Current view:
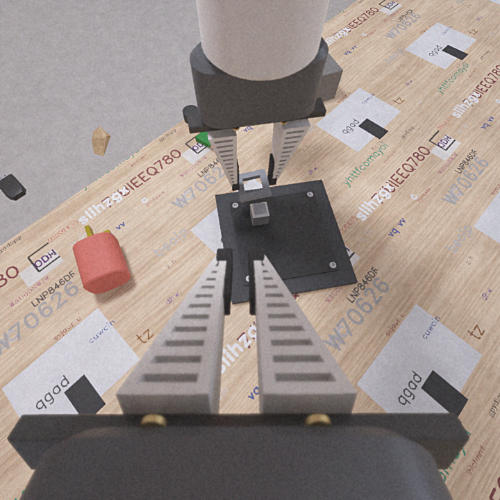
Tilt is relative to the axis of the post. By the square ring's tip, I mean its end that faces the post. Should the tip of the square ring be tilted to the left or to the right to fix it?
The tip should be tilted to the left.
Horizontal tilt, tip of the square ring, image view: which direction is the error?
Right
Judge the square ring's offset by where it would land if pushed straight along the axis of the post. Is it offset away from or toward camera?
Away
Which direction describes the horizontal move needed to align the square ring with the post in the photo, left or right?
Right
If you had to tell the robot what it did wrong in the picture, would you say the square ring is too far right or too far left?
I'd say it's too far left.
